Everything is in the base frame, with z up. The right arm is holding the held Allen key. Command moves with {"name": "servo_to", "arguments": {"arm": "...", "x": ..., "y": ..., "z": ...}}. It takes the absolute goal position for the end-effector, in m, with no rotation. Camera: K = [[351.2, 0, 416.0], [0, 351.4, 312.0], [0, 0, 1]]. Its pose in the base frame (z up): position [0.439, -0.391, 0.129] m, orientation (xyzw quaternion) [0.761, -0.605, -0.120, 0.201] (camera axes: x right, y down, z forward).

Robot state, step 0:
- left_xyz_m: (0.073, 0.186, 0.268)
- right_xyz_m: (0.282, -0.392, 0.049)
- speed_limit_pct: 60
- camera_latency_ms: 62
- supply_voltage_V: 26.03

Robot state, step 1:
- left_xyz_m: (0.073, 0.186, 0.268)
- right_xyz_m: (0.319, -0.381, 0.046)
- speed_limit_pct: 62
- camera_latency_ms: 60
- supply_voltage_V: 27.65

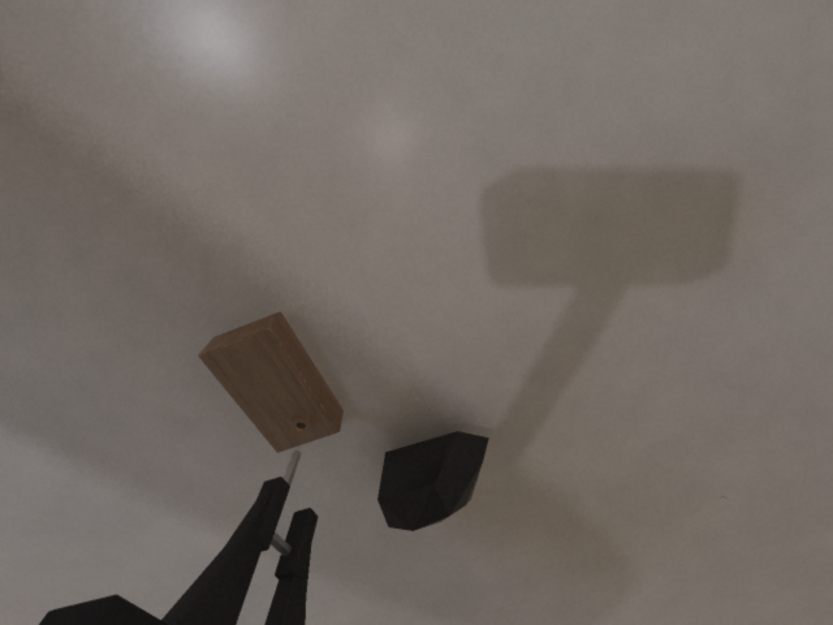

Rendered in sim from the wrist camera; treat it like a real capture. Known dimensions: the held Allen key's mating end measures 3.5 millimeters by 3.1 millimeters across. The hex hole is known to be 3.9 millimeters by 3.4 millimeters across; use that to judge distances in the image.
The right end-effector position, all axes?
(0.319, -0.381, 0.046)
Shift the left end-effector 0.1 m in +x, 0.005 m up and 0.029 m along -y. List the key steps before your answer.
Now at (0.073, 0.186, 0.268)
Move by (0.100, -0.029, 0.005)
x: 0.073 + 0.100 = 0.173
y: 0.186 - 0.029 = 0.157
z: 0.268 + 0.005 = 0.273
Answer: {"name": "servo_to", "arguments": {"arm": "left", "x": 0.173, "y": 0.157, "z": 0.273}}
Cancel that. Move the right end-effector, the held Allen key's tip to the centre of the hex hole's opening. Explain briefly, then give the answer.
Now at (0.319, -0.381, 0.046)
Move by (0.002, 0.001, -0.012)
x: 0.319 + 0.002 = 0.321
y: -0.381 + 0.001 = -0.380
z: 0.046 - 0.012 = 0.034
Answer: {"name": "servo_to", "arguments": {"arm": "right", "x": 0.321, "y": -0.380, "z": 0.034}}
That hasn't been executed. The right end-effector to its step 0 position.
{"name": "servo_to", "arguments": {"arm": "right", "x": 0.282, "y": -0.392, "z": 0.049}}
